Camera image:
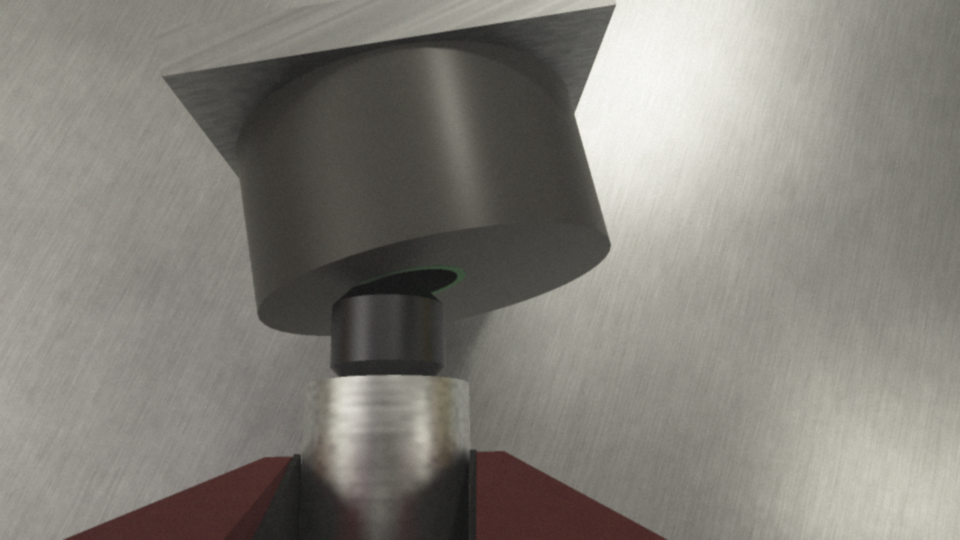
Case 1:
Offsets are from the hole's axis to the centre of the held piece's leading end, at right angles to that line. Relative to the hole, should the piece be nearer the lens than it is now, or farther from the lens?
Farther
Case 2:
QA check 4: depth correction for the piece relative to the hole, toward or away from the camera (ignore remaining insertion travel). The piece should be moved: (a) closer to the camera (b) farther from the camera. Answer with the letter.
b
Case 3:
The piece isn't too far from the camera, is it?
No, it isn't.
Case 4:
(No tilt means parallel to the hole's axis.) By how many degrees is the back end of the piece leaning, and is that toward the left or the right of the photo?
10.8°, toward the left.
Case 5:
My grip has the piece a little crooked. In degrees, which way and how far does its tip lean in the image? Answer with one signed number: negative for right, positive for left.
-10.8°
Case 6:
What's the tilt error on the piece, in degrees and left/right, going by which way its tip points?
10.8° right
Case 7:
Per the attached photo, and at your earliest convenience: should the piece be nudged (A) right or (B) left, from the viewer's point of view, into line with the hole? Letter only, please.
A
